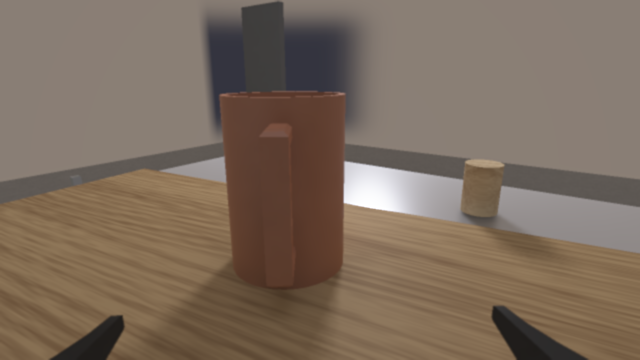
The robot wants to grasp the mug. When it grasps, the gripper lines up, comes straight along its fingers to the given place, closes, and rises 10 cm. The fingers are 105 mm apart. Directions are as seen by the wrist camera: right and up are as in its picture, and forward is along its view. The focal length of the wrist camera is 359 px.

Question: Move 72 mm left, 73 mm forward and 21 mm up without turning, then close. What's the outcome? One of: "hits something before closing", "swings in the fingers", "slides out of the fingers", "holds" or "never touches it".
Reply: hits something before closing

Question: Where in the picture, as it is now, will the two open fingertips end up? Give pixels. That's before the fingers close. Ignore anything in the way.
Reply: (57, 217) and (274, 213)

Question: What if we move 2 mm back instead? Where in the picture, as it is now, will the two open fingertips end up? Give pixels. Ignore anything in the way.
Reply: (120, 323) and (495, 313)

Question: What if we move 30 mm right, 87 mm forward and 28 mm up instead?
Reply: (271, 202) and (470, 199)

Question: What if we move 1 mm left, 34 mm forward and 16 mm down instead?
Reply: (170, 327) and (447, 319)

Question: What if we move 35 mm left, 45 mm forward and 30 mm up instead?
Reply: (99, 204) and (356, 200)

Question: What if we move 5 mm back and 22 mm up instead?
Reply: (113, 246) and (500, 238)
